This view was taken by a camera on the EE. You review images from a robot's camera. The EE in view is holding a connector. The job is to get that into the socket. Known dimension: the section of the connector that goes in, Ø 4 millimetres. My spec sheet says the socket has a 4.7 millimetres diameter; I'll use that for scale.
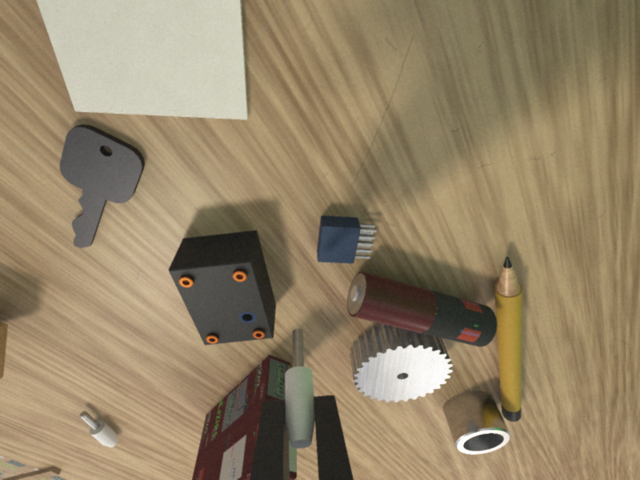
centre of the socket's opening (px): (247, 317)
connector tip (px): (297, 330)
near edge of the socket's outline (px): (247, 313)
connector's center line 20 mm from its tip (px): (299, 379)
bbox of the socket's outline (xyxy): [241, 313, 252, 321]
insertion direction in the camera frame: [-0.05, -0.59, 0.81]
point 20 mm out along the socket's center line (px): (240, 358)
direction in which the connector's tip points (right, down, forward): [-0.08, -0.62, 0.78]
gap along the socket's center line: 1.39 cm
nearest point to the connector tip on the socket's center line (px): (243, 344)
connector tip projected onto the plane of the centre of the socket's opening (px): (297, 303)

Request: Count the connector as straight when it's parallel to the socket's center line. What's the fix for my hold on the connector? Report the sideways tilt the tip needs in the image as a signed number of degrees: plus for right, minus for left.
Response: 2.0°

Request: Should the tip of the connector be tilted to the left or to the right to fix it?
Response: The tip should be tilted to the right.

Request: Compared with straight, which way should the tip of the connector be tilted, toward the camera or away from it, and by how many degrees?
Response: Away from the camera, 2.2°

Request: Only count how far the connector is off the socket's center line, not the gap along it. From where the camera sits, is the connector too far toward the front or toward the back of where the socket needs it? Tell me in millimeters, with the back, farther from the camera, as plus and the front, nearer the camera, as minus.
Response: -10.3 mm

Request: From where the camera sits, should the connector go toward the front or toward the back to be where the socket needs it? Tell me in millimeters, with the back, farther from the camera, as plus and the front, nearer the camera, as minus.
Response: +10.3 mm
